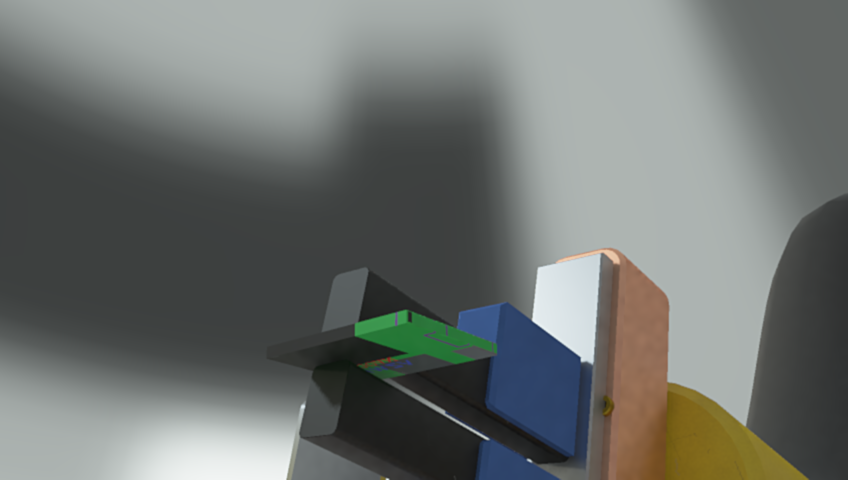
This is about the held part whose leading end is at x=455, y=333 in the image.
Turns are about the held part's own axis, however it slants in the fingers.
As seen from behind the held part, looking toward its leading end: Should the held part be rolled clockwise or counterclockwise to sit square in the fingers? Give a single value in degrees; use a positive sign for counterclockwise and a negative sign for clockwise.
11
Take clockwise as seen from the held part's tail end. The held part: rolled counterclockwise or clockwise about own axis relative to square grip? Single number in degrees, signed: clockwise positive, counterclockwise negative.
11
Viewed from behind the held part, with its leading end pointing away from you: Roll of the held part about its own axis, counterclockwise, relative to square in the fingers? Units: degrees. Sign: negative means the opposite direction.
-11
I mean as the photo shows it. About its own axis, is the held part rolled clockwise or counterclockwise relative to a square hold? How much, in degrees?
counterclockwise, 11 deg
